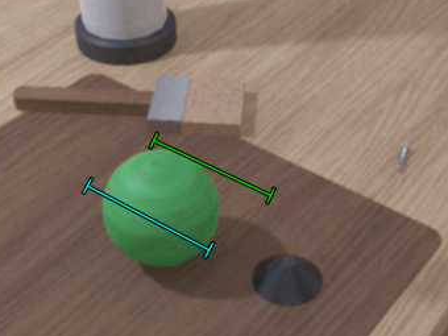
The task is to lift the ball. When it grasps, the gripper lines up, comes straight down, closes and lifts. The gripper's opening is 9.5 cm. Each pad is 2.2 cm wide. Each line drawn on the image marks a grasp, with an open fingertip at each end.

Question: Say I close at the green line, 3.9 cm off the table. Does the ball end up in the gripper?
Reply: No.
